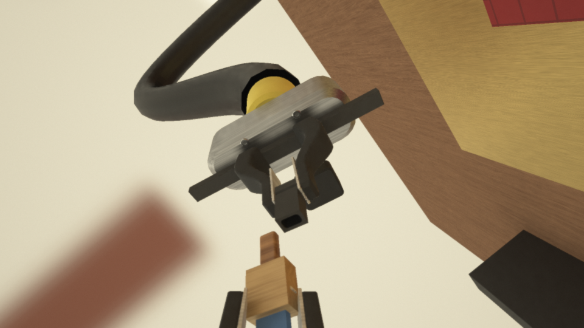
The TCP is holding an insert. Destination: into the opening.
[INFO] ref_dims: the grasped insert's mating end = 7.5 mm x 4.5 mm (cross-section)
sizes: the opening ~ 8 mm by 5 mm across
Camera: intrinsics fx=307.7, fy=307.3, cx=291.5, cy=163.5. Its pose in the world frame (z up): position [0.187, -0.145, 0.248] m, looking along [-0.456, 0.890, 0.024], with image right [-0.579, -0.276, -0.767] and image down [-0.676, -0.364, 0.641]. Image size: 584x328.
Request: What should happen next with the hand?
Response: Swing the insert's tail end 3 degrees left and 7 degrees closer to the camera, pivoting on its tip. Shift the insert 9.3 mm right and 7.1 mm closer to the camera. Then guide it straight in.
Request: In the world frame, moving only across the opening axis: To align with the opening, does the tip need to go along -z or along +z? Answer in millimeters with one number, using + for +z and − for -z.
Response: -11.2
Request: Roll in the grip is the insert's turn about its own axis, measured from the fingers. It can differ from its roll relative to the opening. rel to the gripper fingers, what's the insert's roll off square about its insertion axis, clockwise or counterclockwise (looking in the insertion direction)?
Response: counterclockwise
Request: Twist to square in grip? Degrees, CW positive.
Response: +31°
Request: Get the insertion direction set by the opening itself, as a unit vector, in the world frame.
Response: [0.00, 0.96, -0.28]
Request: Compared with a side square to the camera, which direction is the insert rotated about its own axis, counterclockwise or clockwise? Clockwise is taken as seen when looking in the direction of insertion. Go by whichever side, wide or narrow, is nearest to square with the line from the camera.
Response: Counterclockwise
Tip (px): (269, 236)
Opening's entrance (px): (291, 221)
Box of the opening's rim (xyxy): [281, 214, 302, 228]
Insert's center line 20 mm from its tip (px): (271, 281)
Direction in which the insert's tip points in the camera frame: [-0.10, -0.63, 0.77]
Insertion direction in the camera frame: [-0.05, -0.53, 0.85]
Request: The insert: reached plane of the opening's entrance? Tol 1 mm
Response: Yes
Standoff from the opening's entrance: 0.5 mm
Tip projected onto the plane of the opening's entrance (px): (269, 235)
